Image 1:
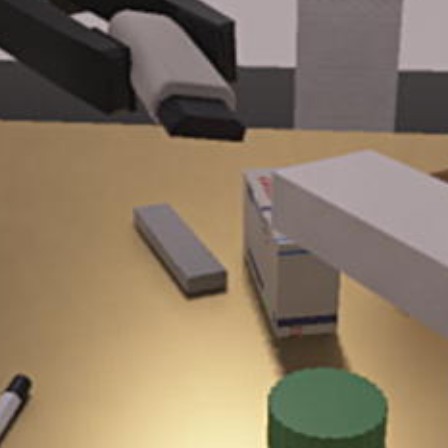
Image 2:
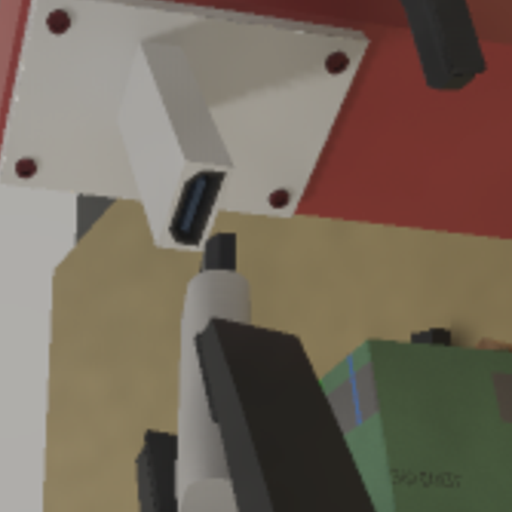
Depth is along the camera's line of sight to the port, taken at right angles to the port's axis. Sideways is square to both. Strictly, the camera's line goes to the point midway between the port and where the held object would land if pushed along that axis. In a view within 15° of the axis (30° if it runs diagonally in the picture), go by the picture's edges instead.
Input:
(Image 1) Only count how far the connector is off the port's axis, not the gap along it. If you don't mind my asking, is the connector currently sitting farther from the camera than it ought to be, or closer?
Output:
closer
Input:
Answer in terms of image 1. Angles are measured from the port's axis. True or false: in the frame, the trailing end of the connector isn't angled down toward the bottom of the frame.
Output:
True
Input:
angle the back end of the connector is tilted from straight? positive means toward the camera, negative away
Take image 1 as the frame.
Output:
-4°
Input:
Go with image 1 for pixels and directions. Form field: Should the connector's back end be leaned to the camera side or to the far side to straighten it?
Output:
The back end should be leaned 4° to the camera side.
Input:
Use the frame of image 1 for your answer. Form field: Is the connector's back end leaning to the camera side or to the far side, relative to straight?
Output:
The back end leans 4° to the far side.
